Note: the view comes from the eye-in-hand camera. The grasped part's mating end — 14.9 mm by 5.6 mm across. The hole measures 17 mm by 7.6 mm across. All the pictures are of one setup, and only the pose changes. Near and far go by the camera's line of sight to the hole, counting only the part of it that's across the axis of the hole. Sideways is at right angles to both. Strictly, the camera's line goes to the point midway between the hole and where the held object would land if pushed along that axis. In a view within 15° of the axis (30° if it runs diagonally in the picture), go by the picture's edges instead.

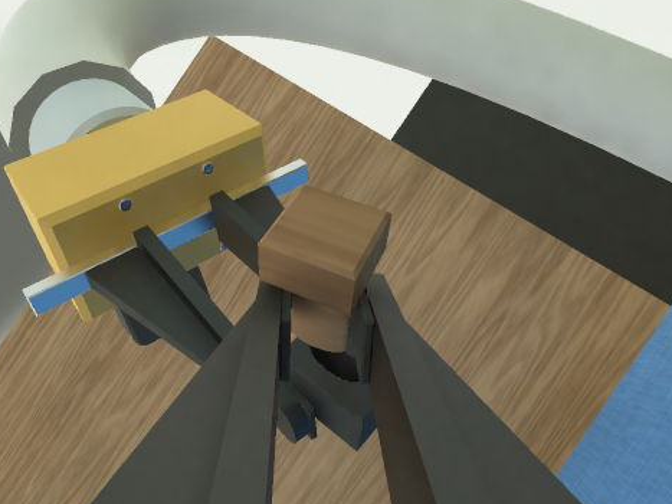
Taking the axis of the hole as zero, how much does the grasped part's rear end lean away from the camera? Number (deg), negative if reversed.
0
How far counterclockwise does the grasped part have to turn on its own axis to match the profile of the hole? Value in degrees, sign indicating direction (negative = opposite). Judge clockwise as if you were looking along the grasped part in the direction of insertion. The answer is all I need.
-15
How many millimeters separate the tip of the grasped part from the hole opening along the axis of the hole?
10 mm

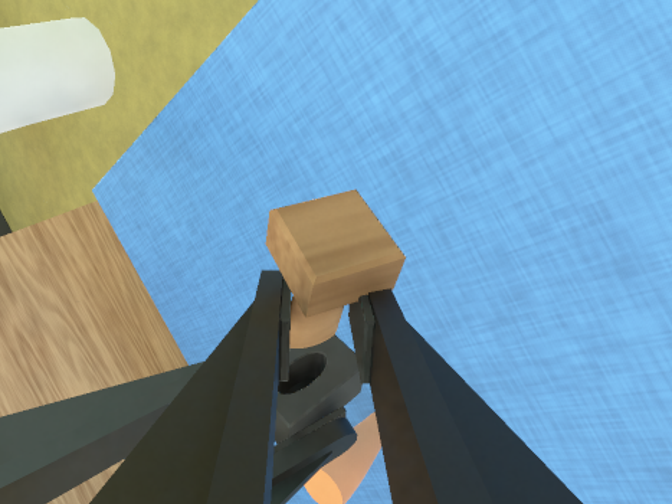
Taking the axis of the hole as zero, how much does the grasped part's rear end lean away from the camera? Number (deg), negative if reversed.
-1
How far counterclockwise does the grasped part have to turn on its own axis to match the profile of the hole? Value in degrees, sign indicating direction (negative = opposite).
17
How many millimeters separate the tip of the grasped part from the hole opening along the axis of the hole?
14 mm

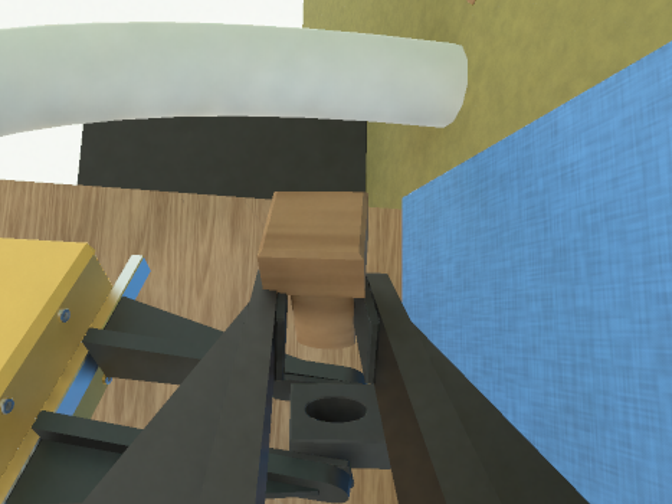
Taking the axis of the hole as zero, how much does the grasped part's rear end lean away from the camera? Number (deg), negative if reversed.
2
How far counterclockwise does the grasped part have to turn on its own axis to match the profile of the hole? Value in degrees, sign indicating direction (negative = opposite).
7
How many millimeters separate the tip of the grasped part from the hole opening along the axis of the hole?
28 mm

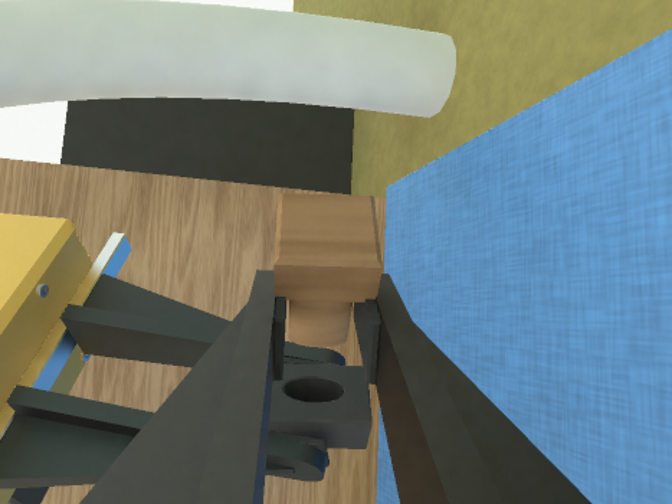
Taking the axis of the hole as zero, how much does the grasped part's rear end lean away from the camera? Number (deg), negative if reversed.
0
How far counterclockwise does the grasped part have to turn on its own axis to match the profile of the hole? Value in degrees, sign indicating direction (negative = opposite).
0
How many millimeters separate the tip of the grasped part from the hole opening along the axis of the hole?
24 mm

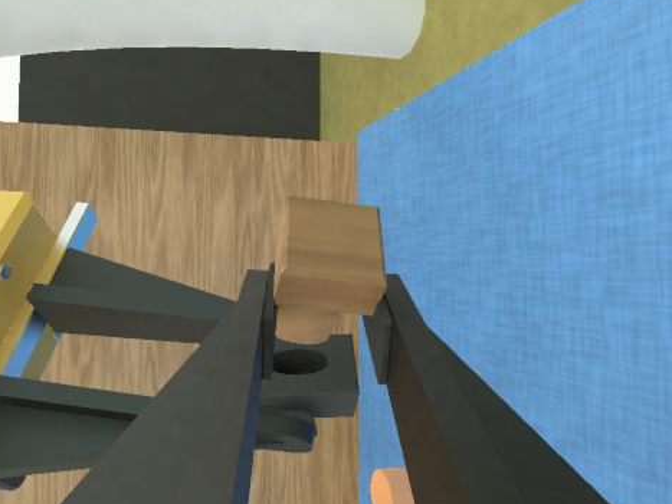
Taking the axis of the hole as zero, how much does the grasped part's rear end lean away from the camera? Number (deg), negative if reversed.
1
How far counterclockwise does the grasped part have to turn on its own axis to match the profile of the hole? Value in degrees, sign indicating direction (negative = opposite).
4
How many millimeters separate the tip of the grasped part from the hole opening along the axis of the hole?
14 mm

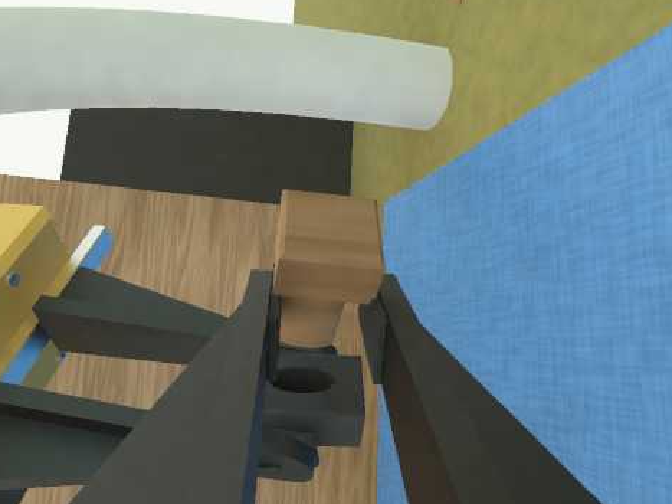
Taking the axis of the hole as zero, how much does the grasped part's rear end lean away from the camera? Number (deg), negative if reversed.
-2
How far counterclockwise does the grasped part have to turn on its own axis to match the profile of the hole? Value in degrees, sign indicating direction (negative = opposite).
0
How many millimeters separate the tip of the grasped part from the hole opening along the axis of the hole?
10 mm

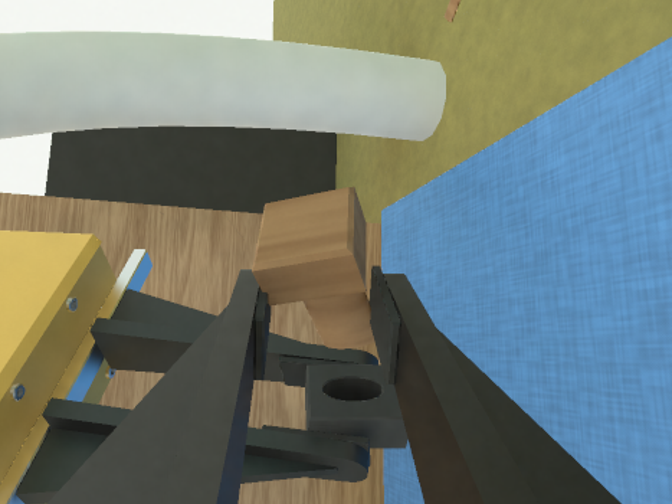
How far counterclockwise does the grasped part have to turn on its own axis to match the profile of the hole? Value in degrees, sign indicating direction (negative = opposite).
7
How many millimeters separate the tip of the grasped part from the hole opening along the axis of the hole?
26 mm

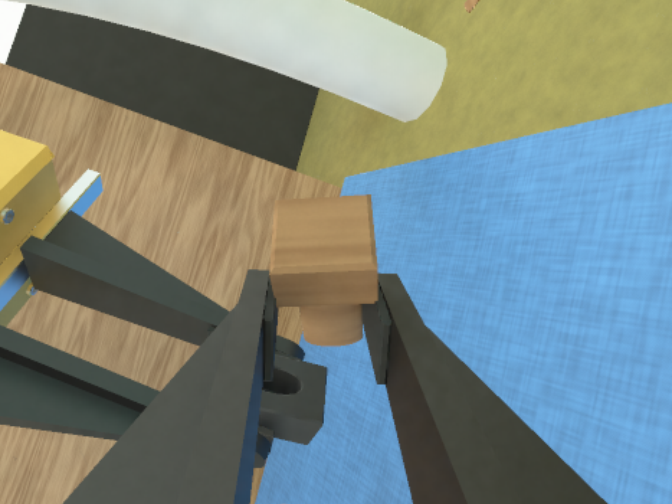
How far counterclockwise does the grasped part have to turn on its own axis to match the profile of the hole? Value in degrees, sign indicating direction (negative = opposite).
-5
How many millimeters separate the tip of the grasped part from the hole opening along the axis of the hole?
26 mm
